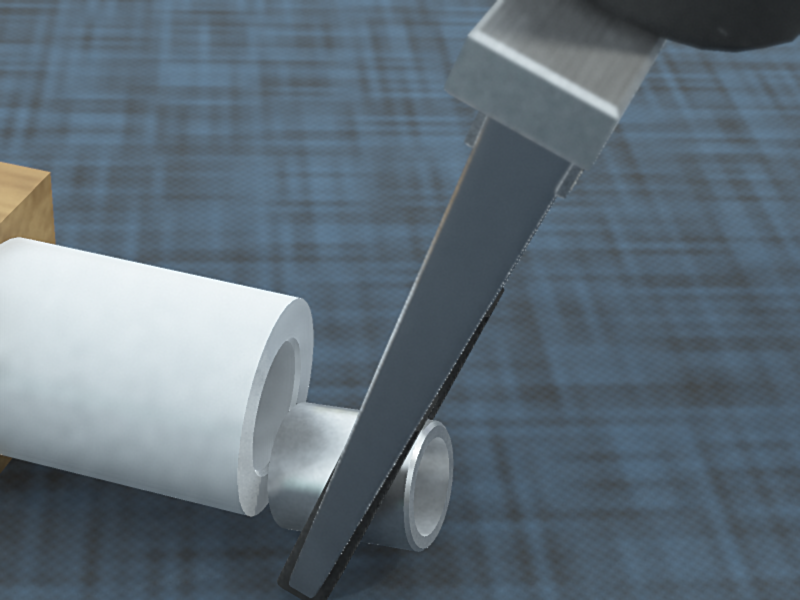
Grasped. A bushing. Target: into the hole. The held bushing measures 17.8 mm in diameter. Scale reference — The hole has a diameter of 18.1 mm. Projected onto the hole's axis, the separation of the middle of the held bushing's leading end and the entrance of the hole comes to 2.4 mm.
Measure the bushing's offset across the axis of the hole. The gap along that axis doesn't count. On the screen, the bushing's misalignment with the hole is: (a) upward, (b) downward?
(b) downward

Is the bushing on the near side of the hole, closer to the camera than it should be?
No

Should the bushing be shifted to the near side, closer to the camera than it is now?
Yes

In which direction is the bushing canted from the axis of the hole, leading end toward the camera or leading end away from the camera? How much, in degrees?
10 degrees away

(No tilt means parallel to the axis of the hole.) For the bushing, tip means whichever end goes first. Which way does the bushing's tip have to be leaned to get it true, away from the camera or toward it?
Toward

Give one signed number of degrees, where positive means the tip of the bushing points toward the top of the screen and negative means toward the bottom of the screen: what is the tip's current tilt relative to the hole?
-4

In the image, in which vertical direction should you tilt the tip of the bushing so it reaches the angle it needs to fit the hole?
Up

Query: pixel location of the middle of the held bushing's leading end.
[296, 465]

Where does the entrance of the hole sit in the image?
[277, 407]

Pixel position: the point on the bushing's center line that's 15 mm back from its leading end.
[395, 480]

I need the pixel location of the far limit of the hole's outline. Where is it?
[293, 411]

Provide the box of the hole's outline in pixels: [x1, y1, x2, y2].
[254, 342, 299, 472]

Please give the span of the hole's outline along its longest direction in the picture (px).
133

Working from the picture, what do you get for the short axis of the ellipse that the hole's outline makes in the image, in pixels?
34

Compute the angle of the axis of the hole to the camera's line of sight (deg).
75

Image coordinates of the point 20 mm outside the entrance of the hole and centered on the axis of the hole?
[419, 440]

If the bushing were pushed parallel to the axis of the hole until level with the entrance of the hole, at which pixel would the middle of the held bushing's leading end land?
[280, 461]

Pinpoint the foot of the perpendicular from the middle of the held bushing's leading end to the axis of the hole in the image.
[294, 410]
